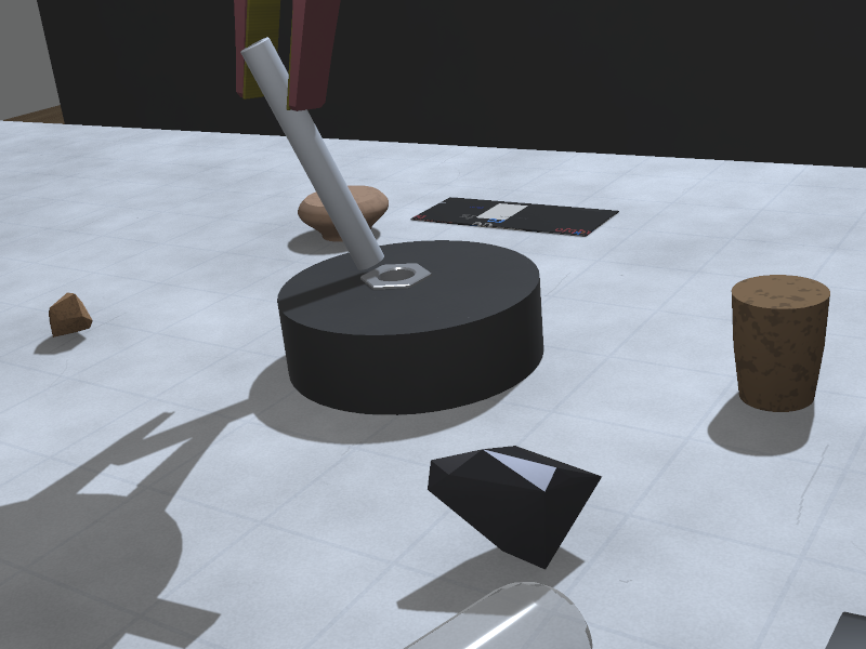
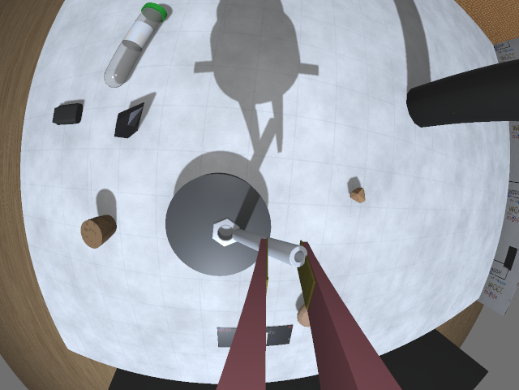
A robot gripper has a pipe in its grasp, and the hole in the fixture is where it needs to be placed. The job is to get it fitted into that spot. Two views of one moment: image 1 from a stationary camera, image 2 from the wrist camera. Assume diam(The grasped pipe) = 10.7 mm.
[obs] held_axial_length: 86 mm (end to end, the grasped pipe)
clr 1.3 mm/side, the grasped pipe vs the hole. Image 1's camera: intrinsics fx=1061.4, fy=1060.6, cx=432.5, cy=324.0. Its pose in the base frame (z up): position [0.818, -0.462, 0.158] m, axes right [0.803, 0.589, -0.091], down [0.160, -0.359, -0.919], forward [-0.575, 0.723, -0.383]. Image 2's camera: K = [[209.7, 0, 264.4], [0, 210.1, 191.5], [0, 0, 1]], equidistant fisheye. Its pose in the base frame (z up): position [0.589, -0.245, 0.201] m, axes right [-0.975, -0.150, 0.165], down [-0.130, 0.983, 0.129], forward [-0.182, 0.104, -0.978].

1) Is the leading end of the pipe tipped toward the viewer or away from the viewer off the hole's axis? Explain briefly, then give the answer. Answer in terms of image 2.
Leading end at x=238, y=234
50 mm back along its center line: x=265, y=244
If it were straight, that would be at x=241, y=261
The difference has a component of 12.8 px toward the viewer
At about 1.46 px/mm, that's 12.8 / 1.46 = 8.8 mm
Its rear end leans asin(8.8 / 50) = 10° that way, so its leading end points away from the viewer
Final answer: Away

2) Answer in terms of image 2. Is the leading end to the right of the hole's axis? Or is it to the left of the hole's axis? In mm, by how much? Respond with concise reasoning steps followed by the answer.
Leading end at x=238, y=234, hole at x=225, y=233
Gap along the axis ≈ 3.4 mm
Pushed straight in, it lands at x=238, y=233
Its miss has a component of 12.2 px to the right
Scale that way ≈ 1.17 px/mm
Offset = 12.2 / 1.17 = 10.4 mm
Final answer: Right, 10.4 mm

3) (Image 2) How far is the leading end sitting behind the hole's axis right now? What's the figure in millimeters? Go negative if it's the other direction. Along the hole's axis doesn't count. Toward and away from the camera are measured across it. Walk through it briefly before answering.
Image 2: leading end at x=238, y=234, hole at x=225, y=233
Image 1: leading end at x=371, y=262, hole at x=395, y=274
Let g be the gap along the axis, d the offset away from image 2's camera, and s the offset to the right in image 2
s ≈ 10.4 mm
In image 2 it looks 1.1 mm out along the axis: 0.32 g + 0.94 d - 0.09 s = 1.1
In image 1 it looks 5.3 mm out along the axis: 0.94 g + 0.29 d + 0.17 s = 5.3
Solving: g = 3.5 mm, d = 1.0 mm
Final answer: 1.0

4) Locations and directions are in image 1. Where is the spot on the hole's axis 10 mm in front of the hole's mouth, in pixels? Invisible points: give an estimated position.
x=392, y=247

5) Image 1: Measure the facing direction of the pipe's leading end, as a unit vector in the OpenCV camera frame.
[0.43, 0.83, 0.36]

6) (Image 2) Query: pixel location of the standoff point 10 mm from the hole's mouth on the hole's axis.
x=225, y=236

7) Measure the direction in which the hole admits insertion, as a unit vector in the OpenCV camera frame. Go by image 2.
[-0.17, -0.13, 0.98]

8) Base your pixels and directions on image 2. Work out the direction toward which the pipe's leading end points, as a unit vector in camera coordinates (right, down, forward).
[-0.45, 0.06, 0.89]

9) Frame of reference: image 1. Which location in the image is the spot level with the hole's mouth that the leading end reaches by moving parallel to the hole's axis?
x=372, y=271
